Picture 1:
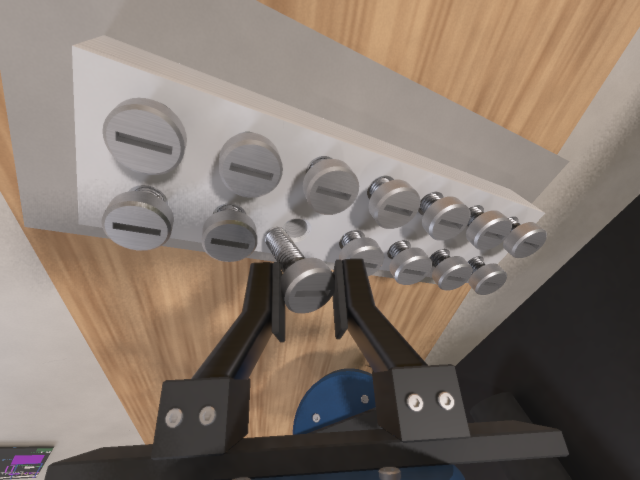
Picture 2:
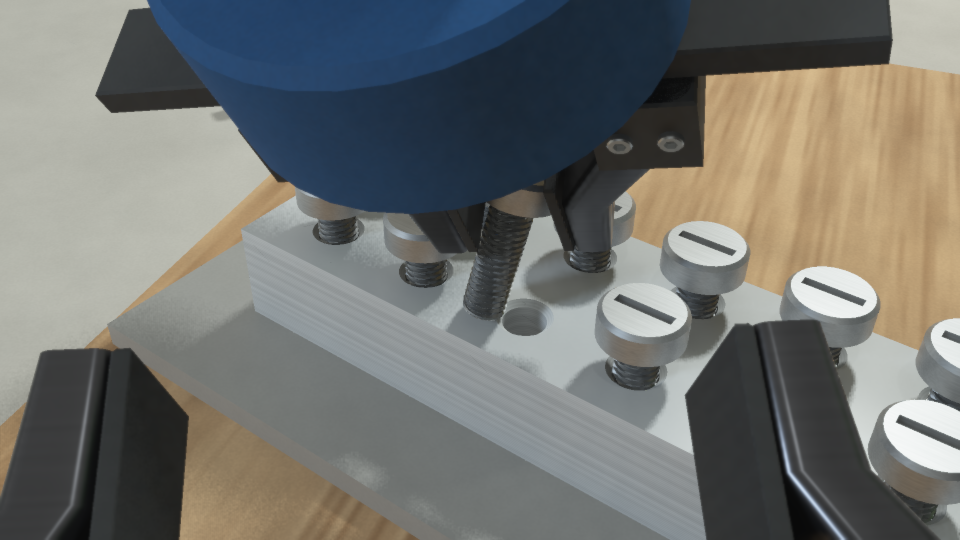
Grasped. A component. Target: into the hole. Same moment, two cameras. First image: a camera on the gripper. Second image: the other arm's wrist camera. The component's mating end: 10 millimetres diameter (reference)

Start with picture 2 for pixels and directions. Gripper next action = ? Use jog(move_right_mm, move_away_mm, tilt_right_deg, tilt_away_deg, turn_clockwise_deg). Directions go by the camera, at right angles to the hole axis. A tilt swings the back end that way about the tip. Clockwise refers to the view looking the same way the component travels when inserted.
jog(9.4, -1.3, -13, -3, 0)
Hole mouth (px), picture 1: (296, 230)
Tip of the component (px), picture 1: (275, 236)
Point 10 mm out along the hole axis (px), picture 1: (301, 245)
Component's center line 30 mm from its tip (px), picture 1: (303, 278)
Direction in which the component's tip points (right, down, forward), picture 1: [-0.44, -0.50, 0.75]
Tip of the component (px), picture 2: (483, 308)
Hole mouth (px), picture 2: (524, 316)
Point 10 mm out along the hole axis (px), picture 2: (526, 281)
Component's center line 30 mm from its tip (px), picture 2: (516, 196)
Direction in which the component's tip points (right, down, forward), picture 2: [-0.23, 0.80, 0.56]
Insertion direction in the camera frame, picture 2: [-0.01, 0.80, 0.60]
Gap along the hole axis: 1.2 mm
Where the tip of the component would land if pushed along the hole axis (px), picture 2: (483, 312)
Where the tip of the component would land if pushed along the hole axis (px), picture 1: (274, 234)

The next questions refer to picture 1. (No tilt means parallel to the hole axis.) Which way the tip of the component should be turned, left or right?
It should be turned to the right.
